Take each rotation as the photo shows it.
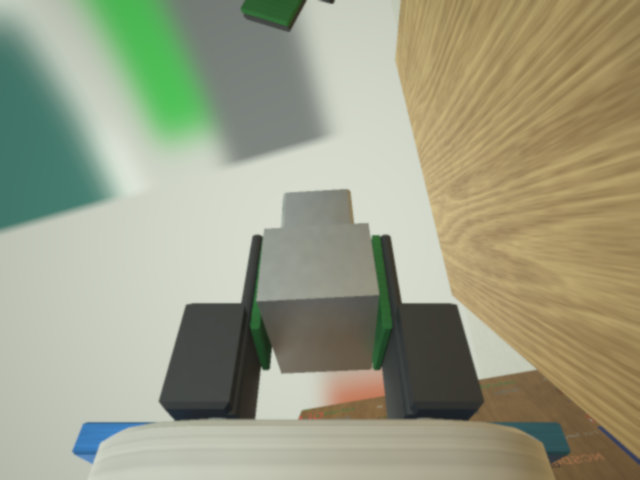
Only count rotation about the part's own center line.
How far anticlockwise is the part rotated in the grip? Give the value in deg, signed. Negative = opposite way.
+3.3

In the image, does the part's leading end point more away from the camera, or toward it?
Away
